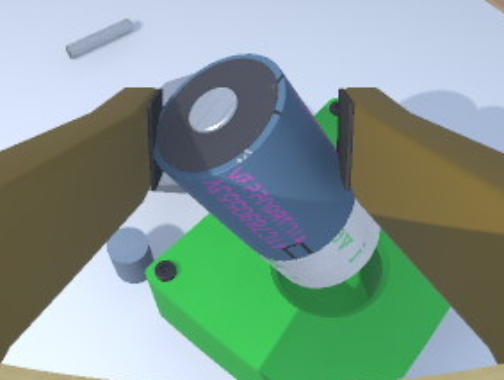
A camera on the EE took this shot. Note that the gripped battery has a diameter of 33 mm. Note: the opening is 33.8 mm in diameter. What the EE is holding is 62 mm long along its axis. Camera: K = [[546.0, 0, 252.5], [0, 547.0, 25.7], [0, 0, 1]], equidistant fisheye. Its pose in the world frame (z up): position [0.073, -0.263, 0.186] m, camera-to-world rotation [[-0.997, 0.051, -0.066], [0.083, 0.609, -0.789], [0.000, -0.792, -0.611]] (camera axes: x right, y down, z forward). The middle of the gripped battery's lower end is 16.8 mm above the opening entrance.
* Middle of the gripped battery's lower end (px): (325,235)
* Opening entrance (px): (330,262)
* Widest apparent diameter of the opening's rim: 107 px
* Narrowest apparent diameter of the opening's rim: 92 px
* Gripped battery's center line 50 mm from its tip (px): (240,140)
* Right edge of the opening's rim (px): (383,272)
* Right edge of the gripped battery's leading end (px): (379,235)
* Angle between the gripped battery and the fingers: 62°
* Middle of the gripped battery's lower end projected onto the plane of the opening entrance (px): (320,262)
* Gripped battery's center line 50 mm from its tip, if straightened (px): (348,118)
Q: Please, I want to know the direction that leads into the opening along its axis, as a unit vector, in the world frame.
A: [0.00, 0.00, -1.00]
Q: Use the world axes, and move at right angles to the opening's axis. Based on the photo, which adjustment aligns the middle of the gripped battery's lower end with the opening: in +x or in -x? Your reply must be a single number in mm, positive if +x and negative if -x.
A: -3
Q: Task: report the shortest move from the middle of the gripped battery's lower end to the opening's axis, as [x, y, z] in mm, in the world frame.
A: [-3.2, 0.7, 0.0]
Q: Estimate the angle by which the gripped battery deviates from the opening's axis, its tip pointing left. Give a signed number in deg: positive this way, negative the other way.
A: -27
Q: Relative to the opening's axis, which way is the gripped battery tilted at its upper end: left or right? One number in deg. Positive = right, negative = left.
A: -27
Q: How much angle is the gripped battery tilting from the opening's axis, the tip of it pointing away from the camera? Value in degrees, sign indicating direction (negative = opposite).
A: 9
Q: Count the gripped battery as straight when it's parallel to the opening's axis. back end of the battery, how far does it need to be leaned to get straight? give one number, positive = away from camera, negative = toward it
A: +9°
